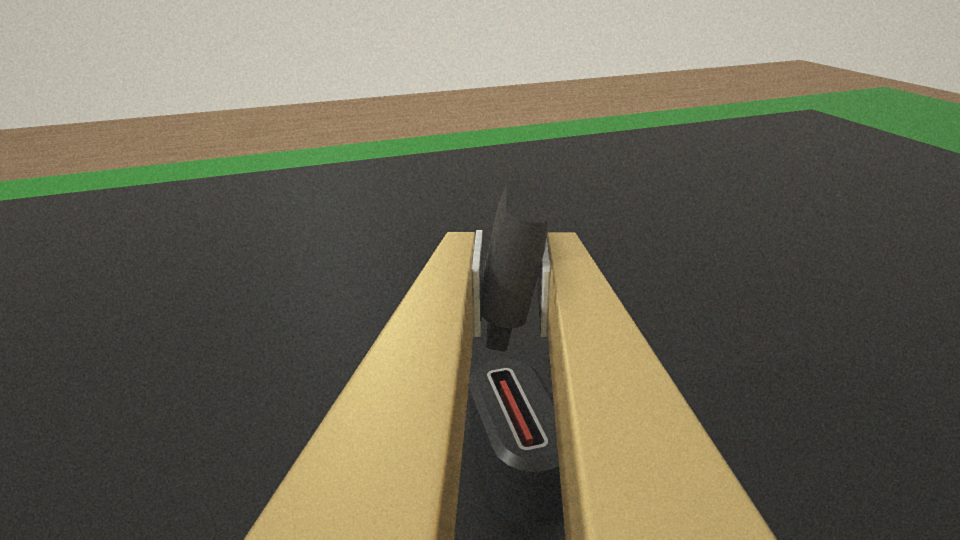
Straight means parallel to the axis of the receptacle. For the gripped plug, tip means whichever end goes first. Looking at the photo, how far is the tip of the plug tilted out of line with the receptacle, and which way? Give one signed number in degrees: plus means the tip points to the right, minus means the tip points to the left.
-12°
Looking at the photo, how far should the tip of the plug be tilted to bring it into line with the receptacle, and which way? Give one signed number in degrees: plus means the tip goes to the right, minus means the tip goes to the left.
12°
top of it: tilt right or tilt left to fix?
left
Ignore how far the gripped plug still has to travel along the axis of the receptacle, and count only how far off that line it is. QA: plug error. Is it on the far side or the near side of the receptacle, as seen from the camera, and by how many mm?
Far side, 5.3 mm
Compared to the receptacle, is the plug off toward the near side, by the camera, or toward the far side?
Toward the far side, 5.3 mm.
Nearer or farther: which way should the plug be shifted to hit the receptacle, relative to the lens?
Nearer
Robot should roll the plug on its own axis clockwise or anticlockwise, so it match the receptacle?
anticlockwise
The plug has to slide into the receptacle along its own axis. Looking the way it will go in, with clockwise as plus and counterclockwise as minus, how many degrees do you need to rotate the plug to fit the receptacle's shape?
-18°
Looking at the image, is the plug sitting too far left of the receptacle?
Yes
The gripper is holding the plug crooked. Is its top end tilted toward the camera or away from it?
away
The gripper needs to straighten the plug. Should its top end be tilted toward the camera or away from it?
toward
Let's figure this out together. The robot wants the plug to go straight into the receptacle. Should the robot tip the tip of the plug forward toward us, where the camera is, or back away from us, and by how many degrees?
Back away from us, 3 degrees.
